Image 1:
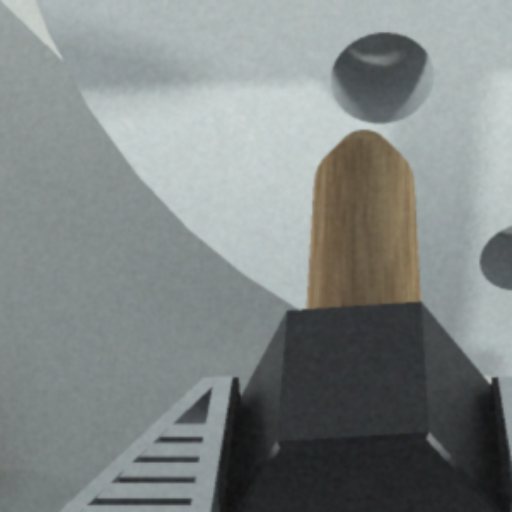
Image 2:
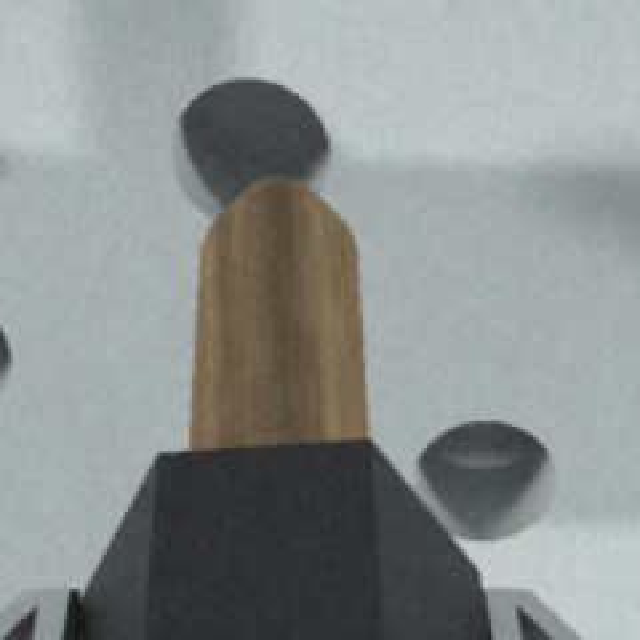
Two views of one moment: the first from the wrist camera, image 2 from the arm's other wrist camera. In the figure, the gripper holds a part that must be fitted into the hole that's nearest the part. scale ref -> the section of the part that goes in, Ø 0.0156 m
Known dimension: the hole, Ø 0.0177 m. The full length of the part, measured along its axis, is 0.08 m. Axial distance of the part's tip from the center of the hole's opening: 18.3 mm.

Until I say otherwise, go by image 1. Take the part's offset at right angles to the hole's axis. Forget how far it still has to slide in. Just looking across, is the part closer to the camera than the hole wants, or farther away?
farther away

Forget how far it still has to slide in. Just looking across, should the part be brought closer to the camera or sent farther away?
closer

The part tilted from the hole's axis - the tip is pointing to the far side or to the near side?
far side

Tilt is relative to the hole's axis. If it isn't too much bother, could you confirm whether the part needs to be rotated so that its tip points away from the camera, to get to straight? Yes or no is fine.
No

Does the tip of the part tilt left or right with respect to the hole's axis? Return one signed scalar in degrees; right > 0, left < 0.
3.5

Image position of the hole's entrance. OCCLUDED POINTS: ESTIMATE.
(382, 79)

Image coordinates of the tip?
(364, 153)

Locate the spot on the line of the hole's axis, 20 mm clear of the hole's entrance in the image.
(392, 149)

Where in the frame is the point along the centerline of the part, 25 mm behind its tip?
(364, 243)

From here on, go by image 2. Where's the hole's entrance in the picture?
(250, 156)

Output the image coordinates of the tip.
(278, 213)

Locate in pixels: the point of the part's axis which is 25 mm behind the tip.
(279, 352)

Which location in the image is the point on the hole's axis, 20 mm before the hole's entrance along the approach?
(234, 235)

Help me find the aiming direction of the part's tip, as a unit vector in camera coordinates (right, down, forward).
[0.00, -0.68, 0.73]

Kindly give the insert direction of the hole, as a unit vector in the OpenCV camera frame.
[0.07, -0.61, 0.79]

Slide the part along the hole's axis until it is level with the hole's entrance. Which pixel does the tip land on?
(290, 142)

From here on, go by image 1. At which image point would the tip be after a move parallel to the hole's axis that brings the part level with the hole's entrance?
(356, 89)
